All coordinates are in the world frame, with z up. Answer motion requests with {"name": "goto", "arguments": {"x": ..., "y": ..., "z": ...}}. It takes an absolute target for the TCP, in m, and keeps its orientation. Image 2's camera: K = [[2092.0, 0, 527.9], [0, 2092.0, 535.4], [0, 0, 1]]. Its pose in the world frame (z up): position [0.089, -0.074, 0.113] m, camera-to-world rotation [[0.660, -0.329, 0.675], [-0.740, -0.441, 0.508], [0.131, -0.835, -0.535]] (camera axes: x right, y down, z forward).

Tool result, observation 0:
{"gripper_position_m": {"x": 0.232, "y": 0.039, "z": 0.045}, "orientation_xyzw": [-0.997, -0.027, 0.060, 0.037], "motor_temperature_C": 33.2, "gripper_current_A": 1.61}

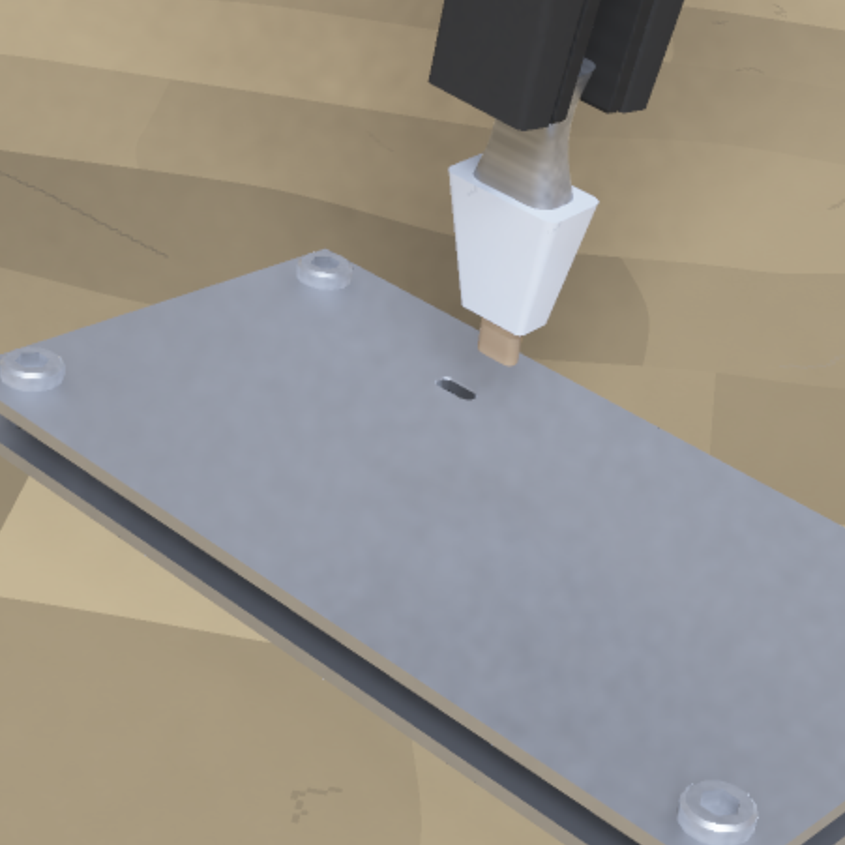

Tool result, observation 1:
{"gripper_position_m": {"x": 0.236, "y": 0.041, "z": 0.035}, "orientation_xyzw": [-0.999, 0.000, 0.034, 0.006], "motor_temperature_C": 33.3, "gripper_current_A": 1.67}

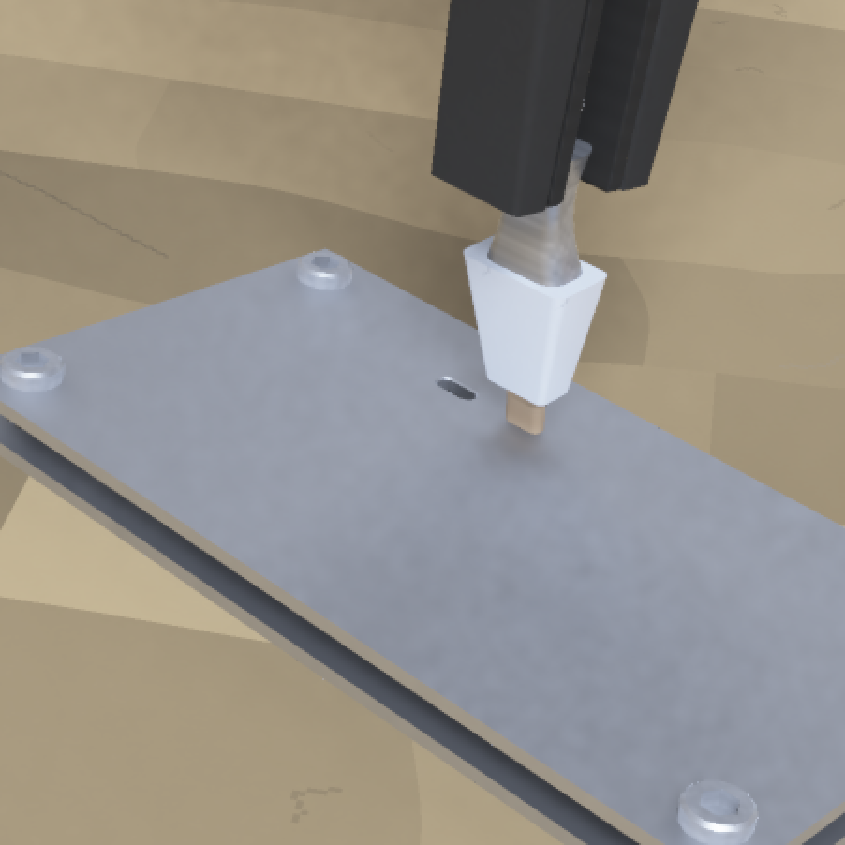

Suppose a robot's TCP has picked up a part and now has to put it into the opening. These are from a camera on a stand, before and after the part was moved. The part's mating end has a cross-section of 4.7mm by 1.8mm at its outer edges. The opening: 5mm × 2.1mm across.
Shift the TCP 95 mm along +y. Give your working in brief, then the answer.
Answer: Now at {"x": 0.236, "y": 0.041, "z": 0.035}
Move by {"x": 0.000, "y": 0.095, "z": 0.000}
x: 0.236 + 0.000 = 0.236
y: 0.041 + 0.095 = 0.136
z: 0.035 + 0.000 = 0.035
=> {"name": "goto", "arguments": {"x": 0.236, "y": 0.136, "z": 0.035}}
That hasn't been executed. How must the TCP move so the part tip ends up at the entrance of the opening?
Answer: {"name": "goto", "arguments": {"x": 0.236, "y": 0.051, "z": 0.035}}
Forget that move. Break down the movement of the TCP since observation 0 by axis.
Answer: {"x": 0.004, "y": 0.002, "z": -0.010}
